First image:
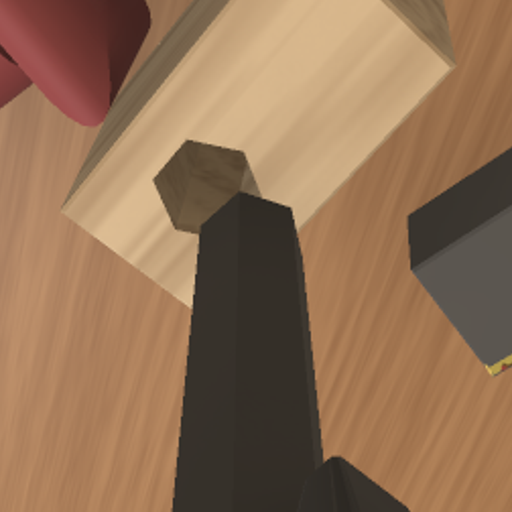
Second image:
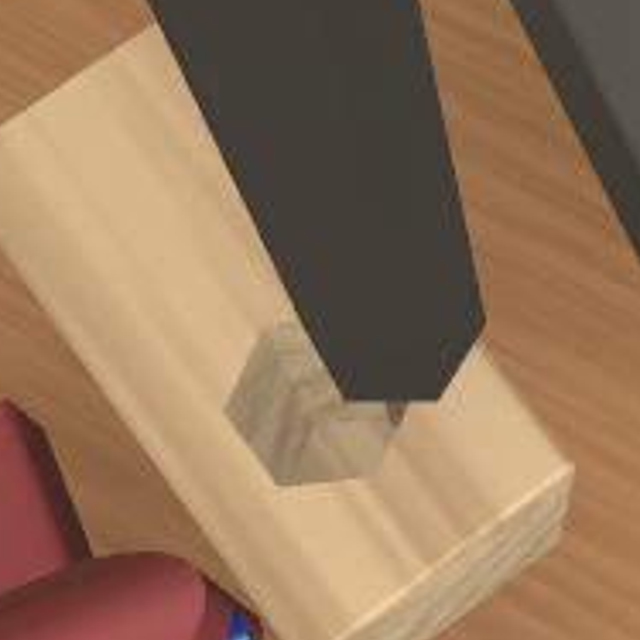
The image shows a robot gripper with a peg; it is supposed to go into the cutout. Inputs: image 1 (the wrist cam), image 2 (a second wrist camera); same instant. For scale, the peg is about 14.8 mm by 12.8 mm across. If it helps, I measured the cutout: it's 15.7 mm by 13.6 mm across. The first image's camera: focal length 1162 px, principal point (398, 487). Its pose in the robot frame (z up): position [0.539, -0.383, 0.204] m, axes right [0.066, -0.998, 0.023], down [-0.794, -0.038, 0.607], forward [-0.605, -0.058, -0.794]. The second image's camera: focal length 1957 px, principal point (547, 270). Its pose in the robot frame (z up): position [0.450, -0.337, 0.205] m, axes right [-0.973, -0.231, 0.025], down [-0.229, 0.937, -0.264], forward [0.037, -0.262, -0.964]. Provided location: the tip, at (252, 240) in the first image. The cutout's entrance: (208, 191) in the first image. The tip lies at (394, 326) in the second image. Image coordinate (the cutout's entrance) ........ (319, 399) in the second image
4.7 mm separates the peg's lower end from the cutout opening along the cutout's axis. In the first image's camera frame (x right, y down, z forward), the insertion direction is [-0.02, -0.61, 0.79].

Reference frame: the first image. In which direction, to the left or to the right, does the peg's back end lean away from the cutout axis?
right
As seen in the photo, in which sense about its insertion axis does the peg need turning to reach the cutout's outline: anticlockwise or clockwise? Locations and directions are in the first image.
anticlockwise
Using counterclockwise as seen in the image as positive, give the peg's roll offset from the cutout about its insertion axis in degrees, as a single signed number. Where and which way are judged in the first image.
-7.5
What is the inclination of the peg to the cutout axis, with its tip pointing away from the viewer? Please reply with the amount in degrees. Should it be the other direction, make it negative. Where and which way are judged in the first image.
5.8
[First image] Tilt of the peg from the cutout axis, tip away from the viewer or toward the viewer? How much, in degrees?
away, 5.8 degrees
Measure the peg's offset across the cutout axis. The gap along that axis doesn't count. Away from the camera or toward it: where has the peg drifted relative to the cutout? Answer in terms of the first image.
Away from it
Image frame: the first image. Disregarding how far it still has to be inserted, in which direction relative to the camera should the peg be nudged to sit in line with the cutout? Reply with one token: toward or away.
toward
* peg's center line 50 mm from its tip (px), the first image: (253, 413)
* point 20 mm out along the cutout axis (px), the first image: (192, 255)
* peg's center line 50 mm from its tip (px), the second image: (293, 31)
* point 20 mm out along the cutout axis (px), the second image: (295, 343)
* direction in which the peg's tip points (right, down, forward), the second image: [0.04, 0.36, 0.93]
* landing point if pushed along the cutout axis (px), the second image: (397, 339)
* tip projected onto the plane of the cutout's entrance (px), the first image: (254, 226)
